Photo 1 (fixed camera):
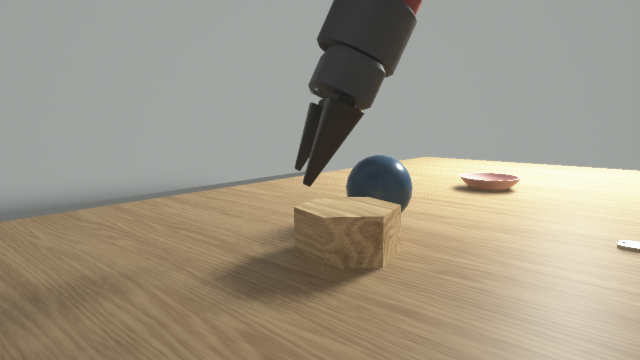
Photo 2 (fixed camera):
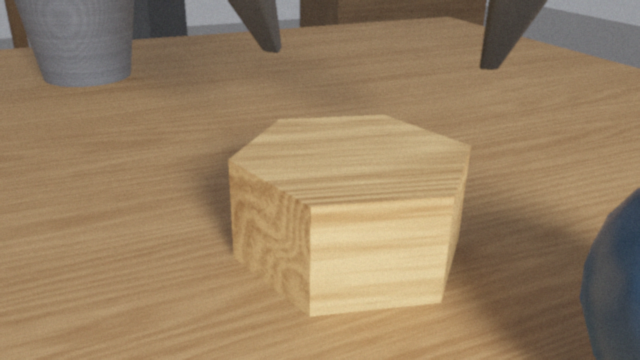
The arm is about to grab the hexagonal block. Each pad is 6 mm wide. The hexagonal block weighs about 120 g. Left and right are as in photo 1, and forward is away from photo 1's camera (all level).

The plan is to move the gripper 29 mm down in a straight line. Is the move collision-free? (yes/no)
yes
